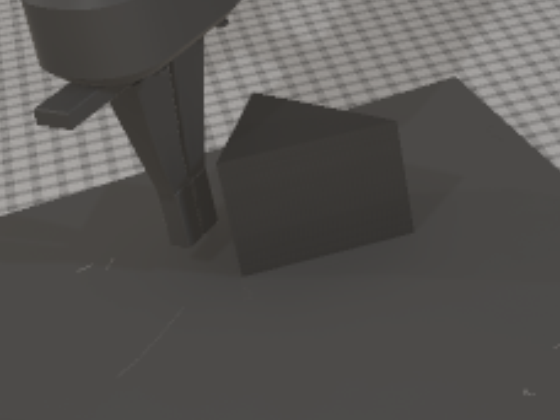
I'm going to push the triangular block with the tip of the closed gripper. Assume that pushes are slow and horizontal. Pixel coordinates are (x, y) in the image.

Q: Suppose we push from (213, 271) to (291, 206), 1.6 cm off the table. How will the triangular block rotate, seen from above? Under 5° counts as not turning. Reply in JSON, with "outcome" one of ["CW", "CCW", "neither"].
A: {"outcome": "CW"}
